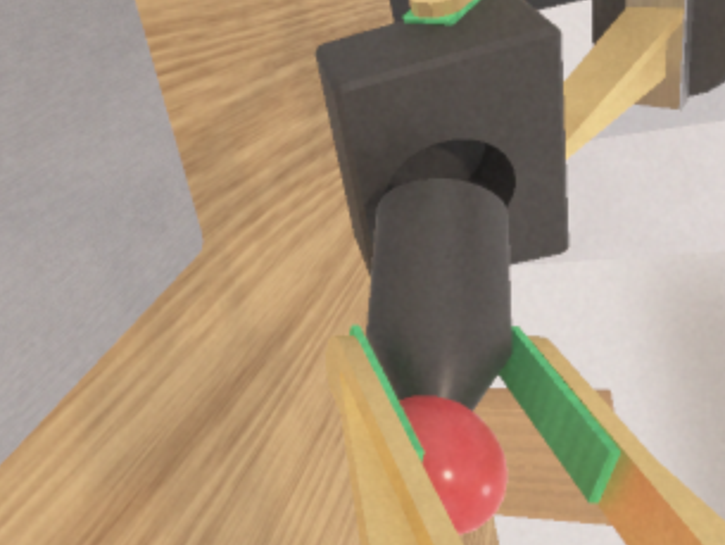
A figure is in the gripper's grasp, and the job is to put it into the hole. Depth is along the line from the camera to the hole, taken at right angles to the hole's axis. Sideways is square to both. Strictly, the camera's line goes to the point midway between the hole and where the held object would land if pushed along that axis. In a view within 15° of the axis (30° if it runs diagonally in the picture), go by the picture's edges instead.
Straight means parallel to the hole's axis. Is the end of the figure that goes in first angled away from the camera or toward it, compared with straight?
toward
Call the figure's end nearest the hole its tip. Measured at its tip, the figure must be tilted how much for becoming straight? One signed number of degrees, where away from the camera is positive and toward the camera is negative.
+9.6°
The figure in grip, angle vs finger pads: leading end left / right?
Right
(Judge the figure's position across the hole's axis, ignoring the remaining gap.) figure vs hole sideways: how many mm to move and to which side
3 mm, right
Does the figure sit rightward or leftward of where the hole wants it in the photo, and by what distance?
Leftward, 3 mm
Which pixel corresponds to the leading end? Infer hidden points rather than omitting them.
[440, 214]
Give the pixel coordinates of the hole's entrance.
[449, 193]
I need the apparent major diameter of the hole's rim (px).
135 px
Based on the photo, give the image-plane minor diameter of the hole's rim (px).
99 px
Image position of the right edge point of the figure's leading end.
[502, 204]
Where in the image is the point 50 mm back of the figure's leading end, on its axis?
[432, 472]
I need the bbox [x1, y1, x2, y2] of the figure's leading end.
[379, 178, 504, 246]
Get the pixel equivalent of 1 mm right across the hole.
5.4
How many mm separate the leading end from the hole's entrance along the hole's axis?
7 mm
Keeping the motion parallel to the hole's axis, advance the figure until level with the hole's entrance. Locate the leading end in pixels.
[428, 193]
